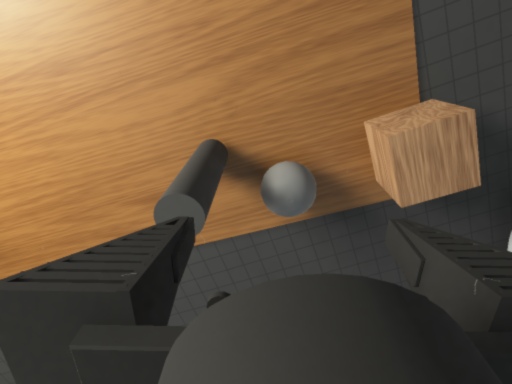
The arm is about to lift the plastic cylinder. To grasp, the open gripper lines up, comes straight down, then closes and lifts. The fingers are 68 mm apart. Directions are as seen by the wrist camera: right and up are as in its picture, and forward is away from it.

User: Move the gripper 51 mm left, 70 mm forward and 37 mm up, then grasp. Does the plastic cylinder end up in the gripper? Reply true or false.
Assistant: false
